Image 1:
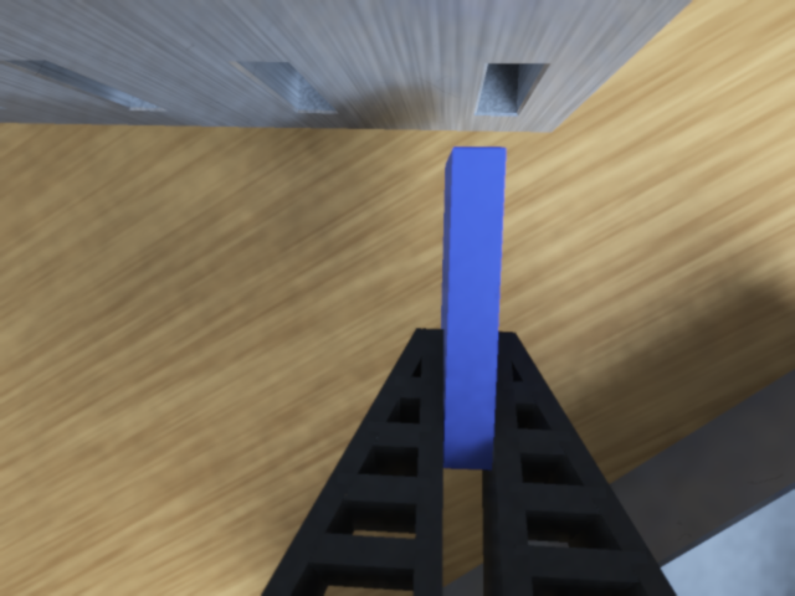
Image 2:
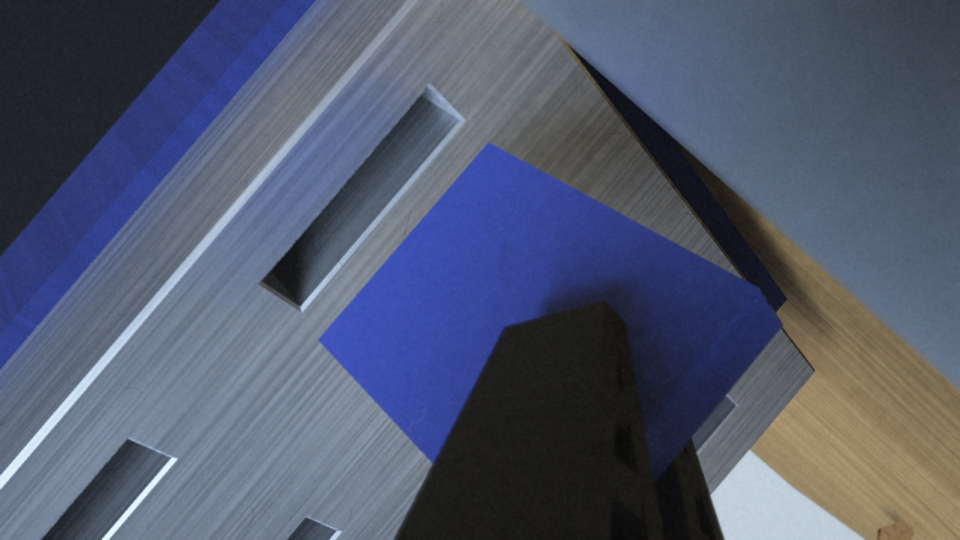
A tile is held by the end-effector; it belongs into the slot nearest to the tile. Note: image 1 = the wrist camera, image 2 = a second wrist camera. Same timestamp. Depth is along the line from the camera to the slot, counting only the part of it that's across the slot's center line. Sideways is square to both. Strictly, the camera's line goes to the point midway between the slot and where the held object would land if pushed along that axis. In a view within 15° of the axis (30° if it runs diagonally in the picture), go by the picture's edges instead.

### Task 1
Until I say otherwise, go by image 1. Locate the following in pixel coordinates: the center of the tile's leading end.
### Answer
(470, 156)

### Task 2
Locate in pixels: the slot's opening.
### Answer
(504, 94)

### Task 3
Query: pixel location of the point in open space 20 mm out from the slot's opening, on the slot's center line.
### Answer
(496, 242)

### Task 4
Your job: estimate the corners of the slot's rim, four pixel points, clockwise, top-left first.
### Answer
(488, 64), (546, 64), (516, 115), (476, 115)

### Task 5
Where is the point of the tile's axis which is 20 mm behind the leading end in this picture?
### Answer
(465, 299)

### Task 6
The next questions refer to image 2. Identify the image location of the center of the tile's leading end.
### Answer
(418, 253)

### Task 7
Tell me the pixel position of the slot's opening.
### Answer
(364, 200)

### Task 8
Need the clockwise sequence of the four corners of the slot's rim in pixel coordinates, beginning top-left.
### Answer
(429, 88), (461, 121), (301, 308), (263, 283)

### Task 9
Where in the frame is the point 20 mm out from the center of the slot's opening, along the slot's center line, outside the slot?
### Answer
(453, 278)

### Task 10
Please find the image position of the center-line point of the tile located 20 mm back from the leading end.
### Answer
(523, 334)

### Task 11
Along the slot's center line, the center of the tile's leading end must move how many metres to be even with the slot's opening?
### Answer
0.008 m

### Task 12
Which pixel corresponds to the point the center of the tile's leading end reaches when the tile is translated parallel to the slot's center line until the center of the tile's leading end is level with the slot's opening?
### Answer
(384, 223)

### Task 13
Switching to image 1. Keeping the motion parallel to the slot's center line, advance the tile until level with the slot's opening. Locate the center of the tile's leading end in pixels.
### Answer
(473, 93)

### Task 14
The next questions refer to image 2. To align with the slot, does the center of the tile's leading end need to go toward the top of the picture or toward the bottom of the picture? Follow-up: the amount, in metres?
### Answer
0.000 m

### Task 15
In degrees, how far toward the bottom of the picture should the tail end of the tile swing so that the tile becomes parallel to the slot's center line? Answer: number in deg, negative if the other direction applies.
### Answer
3

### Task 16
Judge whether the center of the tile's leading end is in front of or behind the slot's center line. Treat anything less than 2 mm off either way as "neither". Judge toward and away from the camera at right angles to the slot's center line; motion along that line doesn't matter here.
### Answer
Behind

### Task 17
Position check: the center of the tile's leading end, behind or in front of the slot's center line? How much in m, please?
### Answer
0.004 m behind

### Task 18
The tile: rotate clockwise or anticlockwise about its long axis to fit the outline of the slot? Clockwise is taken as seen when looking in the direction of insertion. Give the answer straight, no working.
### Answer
Anticlockwise

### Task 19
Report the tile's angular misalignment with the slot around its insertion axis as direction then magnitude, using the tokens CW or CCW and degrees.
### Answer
CW 2

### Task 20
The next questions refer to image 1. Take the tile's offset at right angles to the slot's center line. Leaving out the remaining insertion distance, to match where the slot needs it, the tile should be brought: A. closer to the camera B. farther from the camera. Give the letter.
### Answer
B
